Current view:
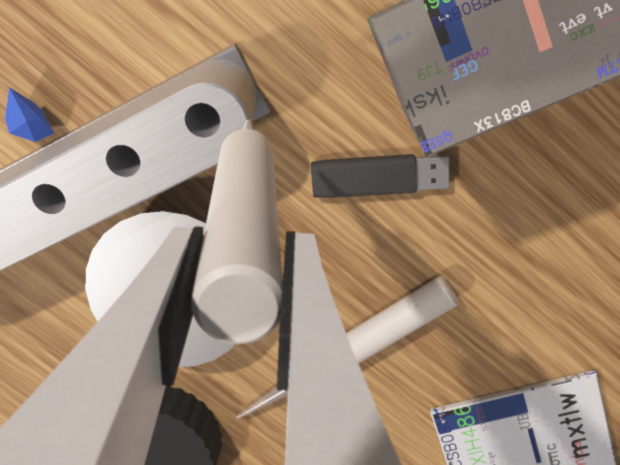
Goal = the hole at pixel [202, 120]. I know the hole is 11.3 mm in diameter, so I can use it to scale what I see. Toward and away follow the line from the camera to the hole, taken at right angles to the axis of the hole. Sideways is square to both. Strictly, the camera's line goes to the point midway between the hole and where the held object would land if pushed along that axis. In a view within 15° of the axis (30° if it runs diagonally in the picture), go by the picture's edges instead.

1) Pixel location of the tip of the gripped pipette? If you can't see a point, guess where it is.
(248, 121)
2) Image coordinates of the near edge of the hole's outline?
(208, 104)
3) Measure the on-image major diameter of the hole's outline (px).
37 px
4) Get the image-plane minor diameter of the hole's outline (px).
33 px
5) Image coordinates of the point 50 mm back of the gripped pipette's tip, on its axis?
(245, 176)
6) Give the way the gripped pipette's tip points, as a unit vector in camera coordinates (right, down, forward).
[-0.07, -0.42, 0.90]
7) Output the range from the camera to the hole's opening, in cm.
20.2 cm
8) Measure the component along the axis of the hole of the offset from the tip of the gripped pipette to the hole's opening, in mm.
11 mm
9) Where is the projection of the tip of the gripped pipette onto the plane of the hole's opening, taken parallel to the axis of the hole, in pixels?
(251, 111)
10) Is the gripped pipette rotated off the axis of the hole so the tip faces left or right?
Left
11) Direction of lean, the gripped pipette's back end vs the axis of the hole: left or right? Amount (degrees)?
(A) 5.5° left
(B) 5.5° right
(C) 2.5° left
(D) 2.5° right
D
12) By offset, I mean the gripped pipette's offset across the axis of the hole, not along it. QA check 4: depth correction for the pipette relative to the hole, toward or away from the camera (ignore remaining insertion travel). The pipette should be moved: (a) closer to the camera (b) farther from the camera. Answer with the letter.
b
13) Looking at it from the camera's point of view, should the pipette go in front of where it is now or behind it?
behind
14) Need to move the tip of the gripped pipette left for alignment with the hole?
Yes
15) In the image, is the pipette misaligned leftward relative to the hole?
No
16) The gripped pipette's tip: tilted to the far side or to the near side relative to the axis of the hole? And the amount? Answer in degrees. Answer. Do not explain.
Far side, 4.7°
